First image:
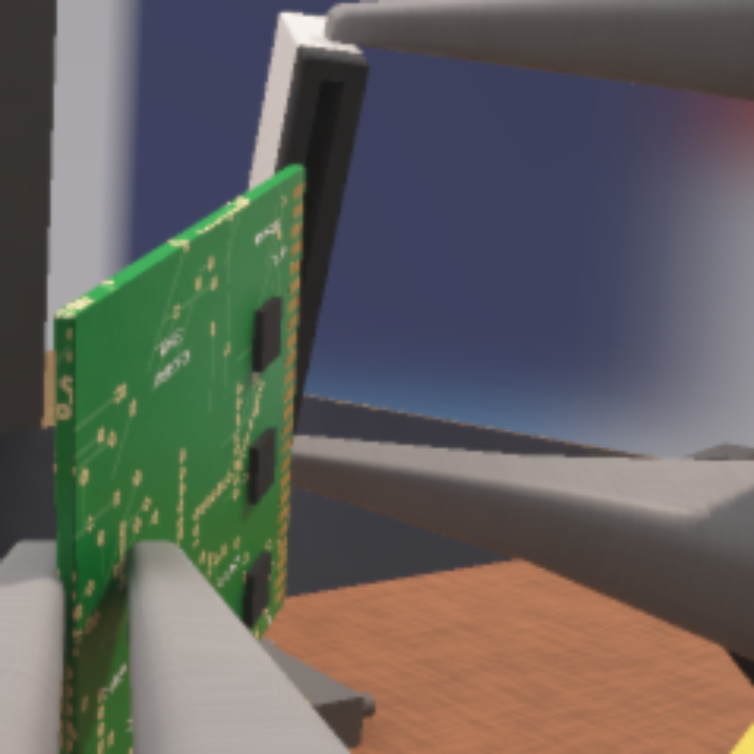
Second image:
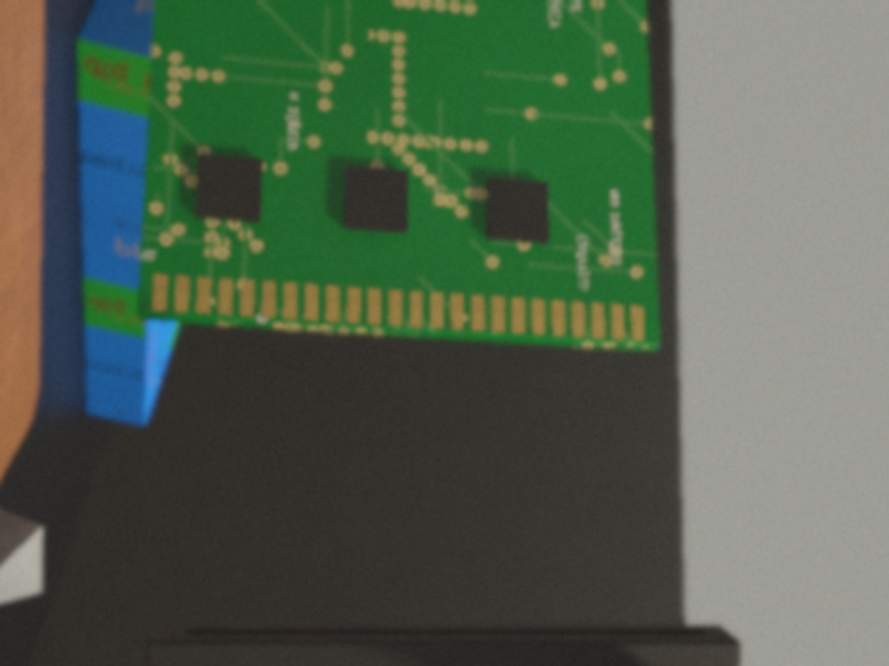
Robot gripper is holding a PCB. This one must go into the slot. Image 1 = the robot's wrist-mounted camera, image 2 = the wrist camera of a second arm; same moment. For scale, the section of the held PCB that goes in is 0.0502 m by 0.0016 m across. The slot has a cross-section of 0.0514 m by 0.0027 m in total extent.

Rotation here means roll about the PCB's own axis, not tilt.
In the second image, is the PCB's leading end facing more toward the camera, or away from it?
Toward
